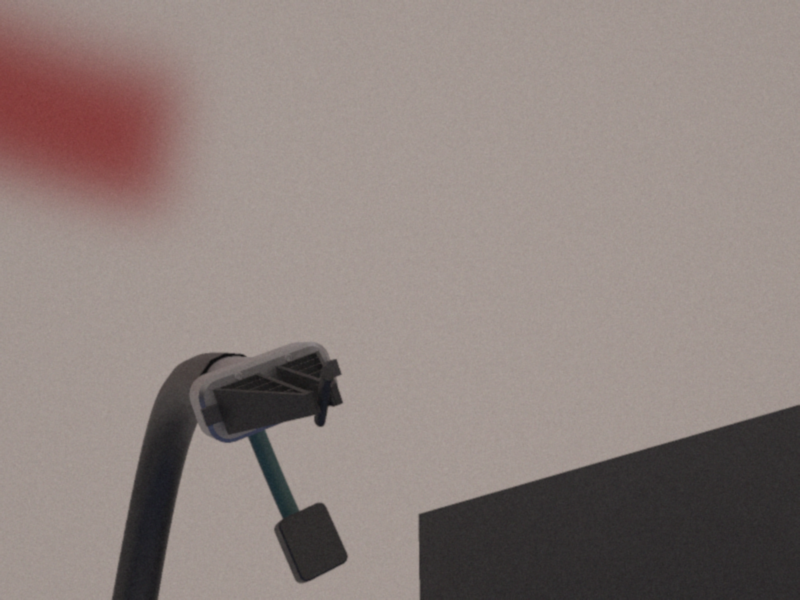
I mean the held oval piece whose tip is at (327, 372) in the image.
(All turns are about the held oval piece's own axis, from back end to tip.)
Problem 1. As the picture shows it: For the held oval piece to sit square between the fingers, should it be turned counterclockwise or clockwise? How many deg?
21° counterclockwise
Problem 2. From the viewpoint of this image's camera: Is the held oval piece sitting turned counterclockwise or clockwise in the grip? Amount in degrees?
21° clockwise
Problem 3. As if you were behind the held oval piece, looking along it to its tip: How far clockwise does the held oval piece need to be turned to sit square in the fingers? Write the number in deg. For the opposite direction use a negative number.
21
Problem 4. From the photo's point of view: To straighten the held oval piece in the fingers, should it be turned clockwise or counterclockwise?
Counterclockwise
